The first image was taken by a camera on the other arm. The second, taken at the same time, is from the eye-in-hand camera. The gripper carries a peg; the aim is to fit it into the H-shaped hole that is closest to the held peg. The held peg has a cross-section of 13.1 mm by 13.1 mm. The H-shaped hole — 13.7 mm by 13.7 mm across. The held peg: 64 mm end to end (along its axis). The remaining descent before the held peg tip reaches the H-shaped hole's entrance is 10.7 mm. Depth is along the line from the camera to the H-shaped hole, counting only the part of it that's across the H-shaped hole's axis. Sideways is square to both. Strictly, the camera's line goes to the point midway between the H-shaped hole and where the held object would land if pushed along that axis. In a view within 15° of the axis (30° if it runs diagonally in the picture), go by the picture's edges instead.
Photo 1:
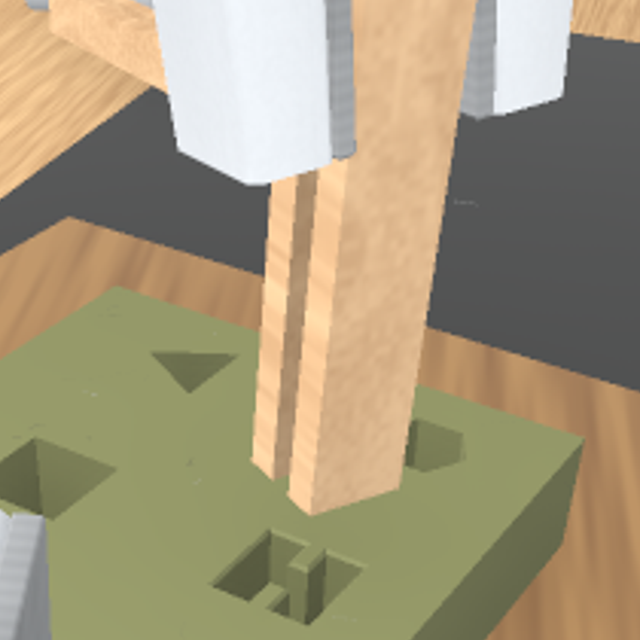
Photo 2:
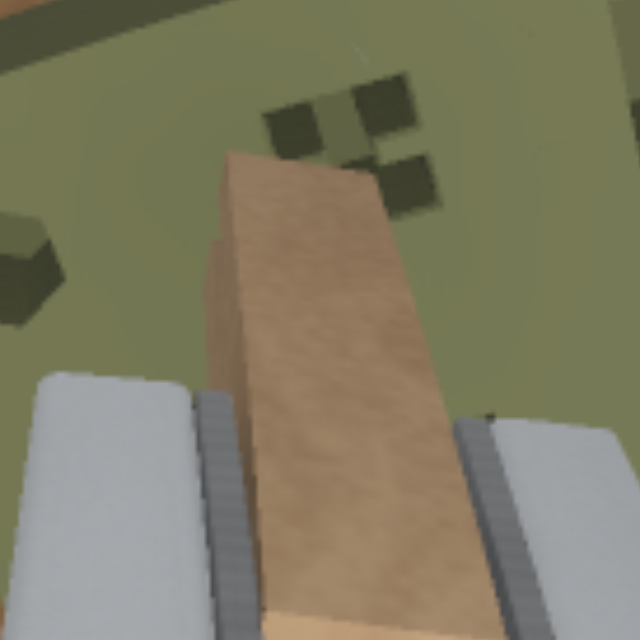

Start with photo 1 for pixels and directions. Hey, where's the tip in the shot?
(325,474)
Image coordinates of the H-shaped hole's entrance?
(289,574)
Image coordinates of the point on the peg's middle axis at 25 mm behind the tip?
(346,282)
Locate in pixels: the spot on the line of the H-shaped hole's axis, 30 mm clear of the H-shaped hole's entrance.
(300,356)
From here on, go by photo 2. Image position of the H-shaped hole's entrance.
(352,160)
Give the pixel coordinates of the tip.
(287,230)
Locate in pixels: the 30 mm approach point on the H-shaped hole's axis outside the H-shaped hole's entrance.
(402,314)
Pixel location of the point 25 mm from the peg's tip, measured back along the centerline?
(310,367)
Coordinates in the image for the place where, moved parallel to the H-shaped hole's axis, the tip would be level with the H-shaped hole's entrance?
(276,180)
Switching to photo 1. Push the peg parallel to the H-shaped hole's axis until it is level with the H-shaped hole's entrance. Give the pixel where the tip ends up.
(320,545)
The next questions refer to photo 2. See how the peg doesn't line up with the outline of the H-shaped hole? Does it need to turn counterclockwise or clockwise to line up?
counterclockwise
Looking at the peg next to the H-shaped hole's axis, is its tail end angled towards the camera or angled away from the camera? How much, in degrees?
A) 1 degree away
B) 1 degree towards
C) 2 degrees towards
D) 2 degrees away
C
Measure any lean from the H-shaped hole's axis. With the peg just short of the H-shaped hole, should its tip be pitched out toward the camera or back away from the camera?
Out toward the camera
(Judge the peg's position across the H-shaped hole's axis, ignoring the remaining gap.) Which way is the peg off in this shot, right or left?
It's off to the left.
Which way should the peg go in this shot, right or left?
It should go right.
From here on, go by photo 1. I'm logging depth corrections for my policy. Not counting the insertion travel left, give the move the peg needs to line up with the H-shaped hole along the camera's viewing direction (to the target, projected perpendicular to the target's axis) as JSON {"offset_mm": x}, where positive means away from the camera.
{"offset_mm": -6.5}
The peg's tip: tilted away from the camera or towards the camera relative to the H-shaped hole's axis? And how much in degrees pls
0 degrees
